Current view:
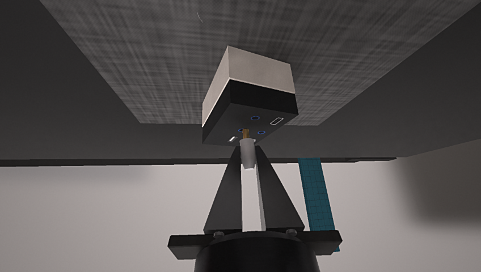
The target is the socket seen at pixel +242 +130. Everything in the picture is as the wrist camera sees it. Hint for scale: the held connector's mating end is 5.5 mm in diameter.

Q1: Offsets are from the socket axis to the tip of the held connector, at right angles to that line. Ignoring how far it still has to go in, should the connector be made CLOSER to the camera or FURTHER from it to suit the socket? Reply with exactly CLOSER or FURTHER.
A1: FURTHER
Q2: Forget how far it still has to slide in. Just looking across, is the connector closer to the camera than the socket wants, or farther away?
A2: closer
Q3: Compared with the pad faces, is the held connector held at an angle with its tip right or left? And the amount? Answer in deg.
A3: 3° left
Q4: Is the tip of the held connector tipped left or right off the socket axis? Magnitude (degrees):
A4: 2° left
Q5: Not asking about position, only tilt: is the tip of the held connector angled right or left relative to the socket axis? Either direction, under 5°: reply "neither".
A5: neither
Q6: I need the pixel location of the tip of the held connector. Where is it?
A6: (245, 129)
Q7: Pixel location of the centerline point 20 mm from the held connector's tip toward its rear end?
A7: (247, 150)
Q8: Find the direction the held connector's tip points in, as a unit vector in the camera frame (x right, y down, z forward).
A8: [-0.08, -0.93, 0.36]
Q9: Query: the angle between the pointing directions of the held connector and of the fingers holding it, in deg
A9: 29
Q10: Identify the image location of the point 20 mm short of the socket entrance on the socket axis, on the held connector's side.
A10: (243, 149)
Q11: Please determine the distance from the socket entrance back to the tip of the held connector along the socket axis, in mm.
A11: 4.7
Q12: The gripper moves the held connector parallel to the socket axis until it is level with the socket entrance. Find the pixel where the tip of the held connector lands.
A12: (245, 124)
